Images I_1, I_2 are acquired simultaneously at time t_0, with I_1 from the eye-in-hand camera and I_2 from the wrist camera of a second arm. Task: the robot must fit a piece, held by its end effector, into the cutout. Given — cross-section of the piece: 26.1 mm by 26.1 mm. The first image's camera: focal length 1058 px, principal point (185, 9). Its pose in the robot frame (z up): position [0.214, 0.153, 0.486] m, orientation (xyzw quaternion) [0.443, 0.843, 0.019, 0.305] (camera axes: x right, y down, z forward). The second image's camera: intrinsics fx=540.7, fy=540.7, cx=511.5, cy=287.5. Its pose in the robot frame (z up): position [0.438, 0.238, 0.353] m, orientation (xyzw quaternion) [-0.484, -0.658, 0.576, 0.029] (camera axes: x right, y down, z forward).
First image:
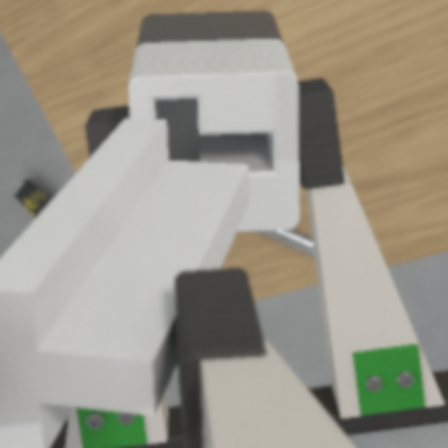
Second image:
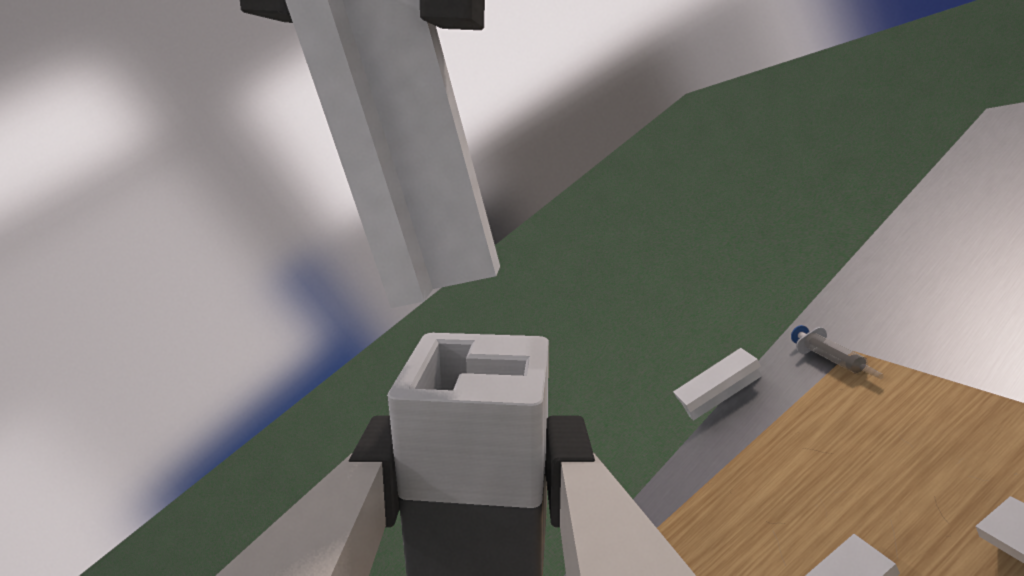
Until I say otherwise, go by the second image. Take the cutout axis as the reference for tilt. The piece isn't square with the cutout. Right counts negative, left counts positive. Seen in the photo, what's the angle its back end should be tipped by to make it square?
-13°
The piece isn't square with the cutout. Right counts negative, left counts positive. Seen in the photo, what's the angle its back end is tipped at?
13°
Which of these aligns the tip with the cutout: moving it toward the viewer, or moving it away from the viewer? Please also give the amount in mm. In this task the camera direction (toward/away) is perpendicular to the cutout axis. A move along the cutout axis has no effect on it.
toward, 4 mm
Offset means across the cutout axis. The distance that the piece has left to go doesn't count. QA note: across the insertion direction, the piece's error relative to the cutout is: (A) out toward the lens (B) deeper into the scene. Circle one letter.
B
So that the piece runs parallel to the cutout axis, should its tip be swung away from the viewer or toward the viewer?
away
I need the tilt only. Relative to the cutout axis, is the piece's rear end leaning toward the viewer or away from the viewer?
away
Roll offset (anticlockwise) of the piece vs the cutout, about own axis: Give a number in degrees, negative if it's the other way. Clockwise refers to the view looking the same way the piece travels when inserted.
0
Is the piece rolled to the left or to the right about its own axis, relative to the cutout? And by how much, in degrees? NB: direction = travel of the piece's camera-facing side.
0 deg
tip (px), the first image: (188, 180)
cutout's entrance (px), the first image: (215, 155)
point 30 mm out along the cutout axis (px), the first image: (219, 206)
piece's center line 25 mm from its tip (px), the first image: (157, 229)
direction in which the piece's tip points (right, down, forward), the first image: [0.23, -0.22, 0.95]
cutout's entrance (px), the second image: (475, 363)
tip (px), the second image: (451, 280)
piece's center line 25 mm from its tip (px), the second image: (424, 189)
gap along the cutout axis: 23 mm
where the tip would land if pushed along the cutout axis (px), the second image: (455, 357)
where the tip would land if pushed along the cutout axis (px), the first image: (187, 143)
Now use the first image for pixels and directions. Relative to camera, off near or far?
Near
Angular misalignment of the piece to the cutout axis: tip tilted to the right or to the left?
right
